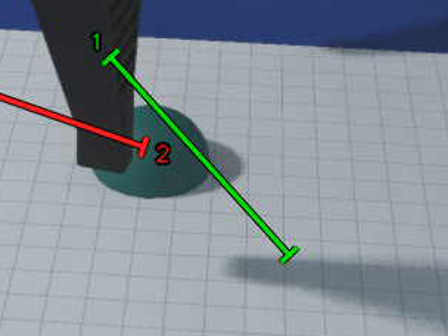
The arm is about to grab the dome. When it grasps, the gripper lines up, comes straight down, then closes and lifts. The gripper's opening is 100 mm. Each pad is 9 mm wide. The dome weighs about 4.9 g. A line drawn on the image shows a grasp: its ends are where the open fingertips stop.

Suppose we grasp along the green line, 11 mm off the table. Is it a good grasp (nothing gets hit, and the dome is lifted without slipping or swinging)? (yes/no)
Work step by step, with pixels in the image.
Open fingertips: [110, 57] and [289, 254]
Way in: clear.
The fingers overlap it by 5 mm from their tips.
They meet a corner or a slope.
That's too steep for friction to hold.
Answer: no
